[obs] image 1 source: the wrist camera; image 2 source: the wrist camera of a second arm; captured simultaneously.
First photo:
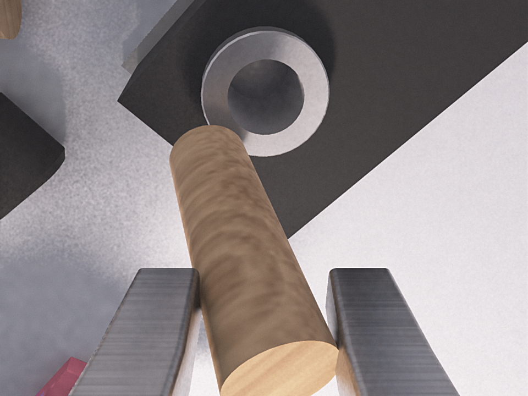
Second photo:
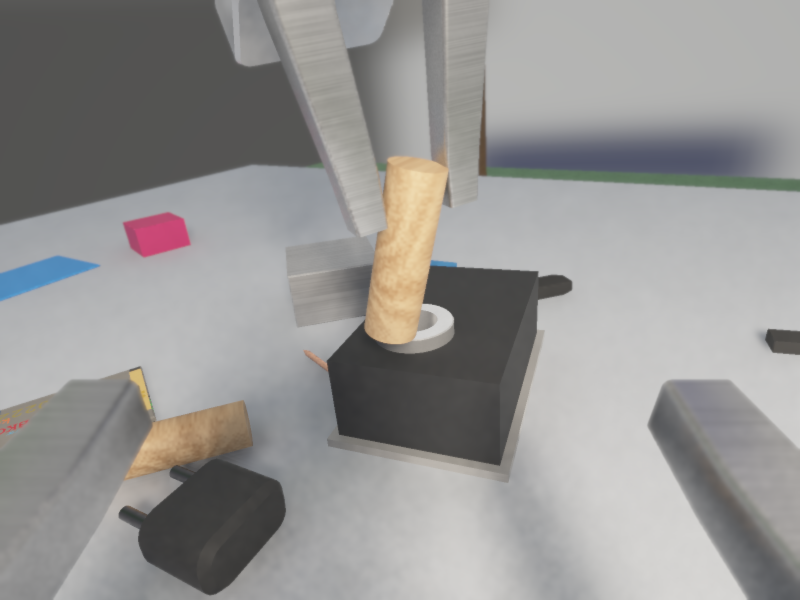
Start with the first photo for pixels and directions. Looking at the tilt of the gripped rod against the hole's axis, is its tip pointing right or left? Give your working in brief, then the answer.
Tip at [208, 158]
50 mm back along its center line: [270, 342]
If it were straight, that would be at [203, 318]
The difference has a component of 61.5 px right
At about 6.96 px/mm, that's 61.5 / 6.96 = 8.8 mm
Its rear end leans asin(8.8 / 50) = 10° that way, so its tip points left
Final answer: Left
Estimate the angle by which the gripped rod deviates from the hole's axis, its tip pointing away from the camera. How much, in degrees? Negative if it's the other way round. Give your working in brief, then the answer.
Tip at [208, 158]
50 mm back along its center line: [270, 342]
If it were straight, that would be at [203, 318]
The difference has a component of 39.9 px away from the camera
At about 4.88 px/mm, that's 39.9 / 4.88 = 8.2 mm
Its rear end leans asin(8.2 / 50) = 9° that way, so its tip points toward the camera
Final answer: -9
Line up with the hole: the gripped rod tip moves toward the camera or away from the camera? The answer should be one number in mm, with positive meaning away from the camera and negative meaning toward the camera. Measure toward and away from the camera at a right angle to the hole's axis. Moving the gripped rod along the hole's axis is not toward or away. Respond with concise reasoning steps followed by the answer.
The first photo: tip at [208, 158], hole at [266, 98]
The second photo: tip at [390, 329], hole at [413, 320]
Let g be the gap along the axis, d the offset away from the first photo's camera, and s the offset to the right in the first photo
s ≈ -15.0 mm
In the first photo it looks 9.0 mm out along the axis: 0.33 g + 0.92 d + 0.2 s = 9.0
In the second photo it looks -2.4 mm out along the axis: 0.89 g - 0.4 d + 0.22 s = -2.4
Solving: g = 5.9 mm, d = 10.9 mm
Final answer: -10.9
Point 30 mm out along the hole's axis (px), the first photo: [283, 154]
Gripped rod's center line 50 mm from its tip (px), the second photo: [414, 185]
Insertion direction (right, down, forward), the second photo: [0.08, 0.91, 0.41]
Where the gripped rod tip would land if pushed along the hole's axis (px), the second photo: [392, 344]
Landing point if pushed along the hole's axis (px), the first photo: [208, 148]
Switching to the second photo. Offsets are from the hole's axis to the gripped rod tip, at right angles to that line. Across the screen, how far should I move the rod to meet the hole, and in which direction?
8.4 mm to the right
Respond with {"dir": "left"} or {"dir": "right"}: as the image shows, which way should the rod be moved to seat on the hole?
{"dir": "right"}
